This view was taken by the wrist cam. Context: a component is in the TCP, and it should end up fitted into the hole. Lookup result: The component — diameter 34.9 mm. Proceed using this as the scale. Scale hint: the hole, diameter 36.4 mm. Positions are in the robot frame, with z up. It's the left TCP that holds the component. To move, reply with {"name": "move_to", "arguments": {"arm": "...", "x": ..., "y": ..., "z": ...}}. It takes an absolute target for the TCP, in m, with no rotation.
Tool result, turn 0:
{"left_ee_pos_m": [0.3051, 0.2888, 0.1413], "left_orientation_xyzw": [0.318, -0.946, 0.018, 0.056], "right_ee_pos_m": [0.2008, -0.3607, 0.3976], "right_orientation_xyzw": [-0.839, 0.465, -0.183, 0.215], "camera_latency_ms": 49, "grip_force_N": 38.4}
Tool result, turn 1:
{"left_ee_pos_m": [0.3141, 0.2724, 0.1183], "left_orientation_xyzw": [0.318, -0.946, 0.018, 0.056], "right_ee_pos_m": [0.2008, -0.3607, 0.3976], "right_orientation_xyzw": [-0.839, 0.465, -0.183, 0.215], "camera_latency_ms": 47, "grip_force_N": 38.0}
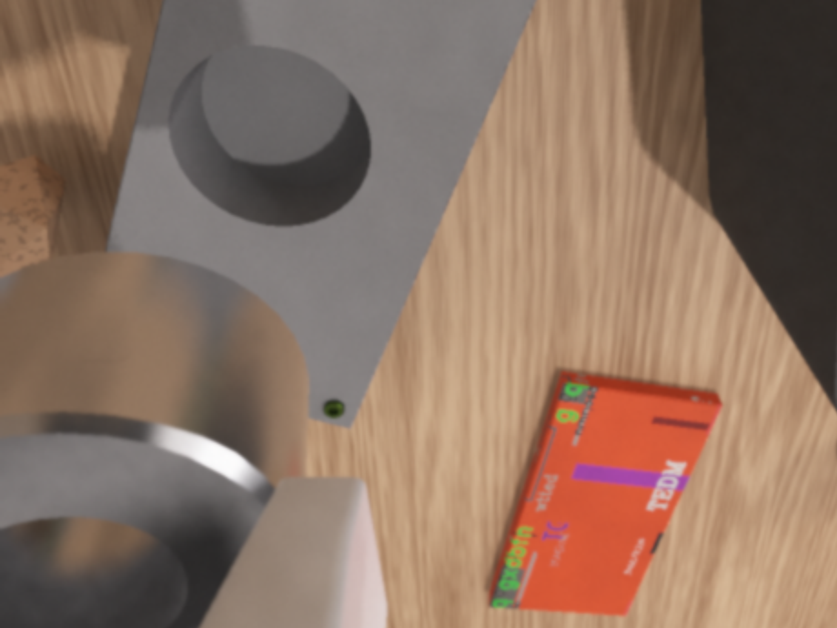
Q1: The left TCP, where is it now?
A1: [0.3141, 0.2724, 0.1183]

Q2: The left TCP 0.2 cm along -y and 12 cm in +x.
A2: {"name": "move_to", "arguments": {"arm": "left", "x": 0.4341, "y": 0.2704, "z": 0.1183}}

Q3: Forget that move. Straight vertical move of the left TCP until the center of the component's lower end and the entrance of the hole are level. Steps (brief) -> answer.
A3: Now at [0.3141, 0.2724, 0.1183]
Move by [0.0000, 0.0000, -0.0734]
x: 0.3141 + 0.0000 = 0.3141
y: 0.2724 + 0.0000 = 0.2724
z: 0.1183 - 0.0734 = 0.0449
So: {"name": "move_to", "arguments": {"arm": "left", "x": 0.3141, "y": 0.2724, "z": 0.0449}}

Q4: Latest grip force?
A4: 38.0 N

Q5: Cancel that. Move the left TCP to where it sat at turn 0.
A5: {"name": "move_to", "arguments": {"arm": "left", "x": 0.3051, "y": 0.2888, "z": 0.1413}}
